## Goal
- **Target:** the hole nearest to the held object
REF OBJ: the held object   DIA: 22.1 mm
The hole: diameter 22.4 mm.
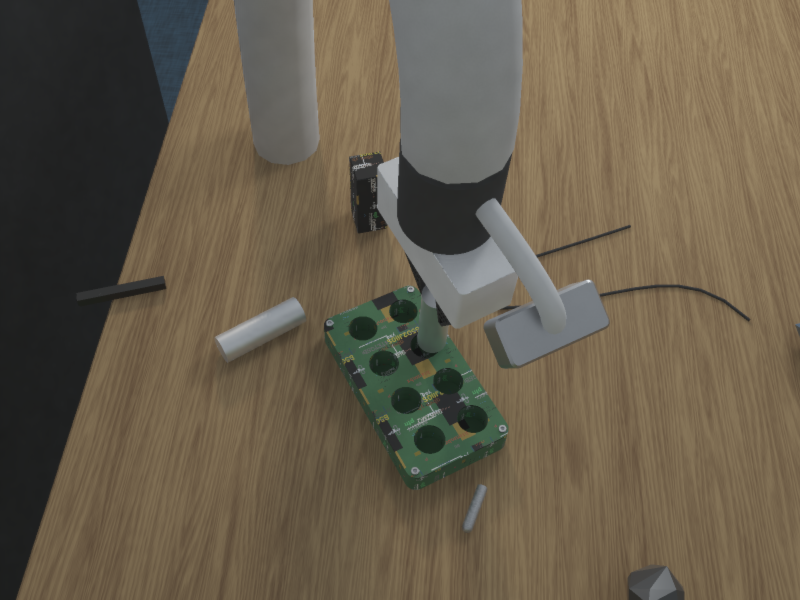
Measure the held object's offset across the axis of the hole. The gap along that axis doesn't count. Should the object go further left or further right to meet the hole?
left

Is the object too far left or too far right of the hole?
right

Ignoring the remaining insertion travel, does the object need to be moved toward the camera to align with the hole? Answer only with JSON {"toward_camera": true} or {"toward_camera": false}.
{"toward_camera": true}

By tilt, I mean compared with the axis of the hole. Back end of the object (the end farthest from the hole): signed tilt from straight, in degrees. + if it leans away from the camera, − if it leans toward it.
-5.7°

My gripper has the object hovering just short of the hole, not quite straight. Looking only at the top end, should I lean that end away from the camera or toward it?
Away from the camera.

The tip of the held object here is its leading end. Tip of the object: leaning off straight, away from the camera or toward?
Away
